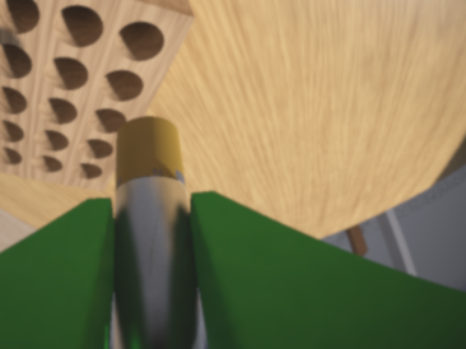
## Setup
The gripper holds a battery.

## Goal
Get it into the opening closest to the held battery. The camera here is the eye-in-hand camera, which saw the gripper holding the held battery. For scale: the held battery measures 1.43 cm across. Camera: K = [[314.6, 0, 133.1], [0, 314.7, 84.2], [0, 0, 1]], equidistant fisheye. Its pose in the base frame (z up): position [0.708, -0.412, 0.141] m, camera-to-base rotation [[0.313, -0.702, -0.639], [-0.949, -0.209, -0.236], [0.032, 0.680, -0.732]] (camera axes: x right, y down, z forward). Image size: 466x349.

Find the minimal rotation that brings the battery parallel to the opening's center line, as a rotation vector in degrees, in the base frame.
[1, -1, 0]
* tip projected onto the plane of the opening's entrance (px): [140, 46]
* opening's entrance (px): [139, 42]
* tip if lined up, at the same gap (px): [147, 131]
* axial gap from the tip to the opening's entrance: 34 mm
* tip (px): [147, 135]
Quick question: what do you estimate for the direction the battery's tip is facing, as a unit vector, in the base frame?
[-0.01, -0.02, -1.00]
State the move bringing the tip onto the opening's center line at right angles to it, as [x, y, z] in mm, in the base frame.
[1.5, 0.6, 0.0]
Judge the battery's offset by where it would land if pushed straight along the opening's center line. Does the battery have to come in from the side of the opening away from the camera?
Yes
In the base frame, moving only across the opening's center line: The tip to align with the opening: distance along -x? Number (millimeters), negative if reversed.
-2
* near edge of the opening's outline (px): [138, 21]
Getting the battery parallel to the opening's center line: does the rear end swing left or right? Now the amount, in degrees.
right, 1°
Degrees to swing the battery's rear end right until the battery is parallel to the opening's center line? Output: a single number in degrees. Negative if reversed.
1
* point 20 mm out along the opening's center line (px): [143, 87]
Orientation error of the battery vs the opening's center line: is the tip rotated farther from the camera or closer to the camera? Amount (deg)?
farther, 1°
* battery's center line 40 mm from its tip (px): [157, 318]
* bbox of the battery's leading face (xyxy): [116, 114, 178, 153]
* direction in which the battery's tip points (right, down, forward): [-0.02, -0.67, 0.74]
